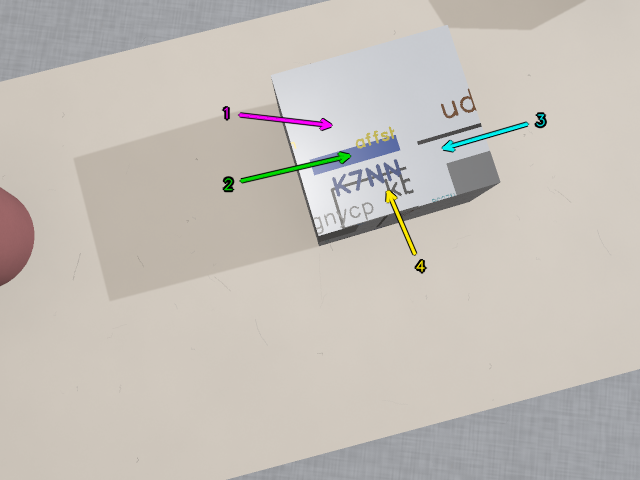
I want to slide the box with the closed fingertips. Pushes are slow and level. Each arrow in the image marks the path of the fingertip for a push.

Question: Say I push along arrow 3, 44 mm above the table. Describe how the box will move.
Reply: It slides, and turns clockwise by about 20° (seen from above).
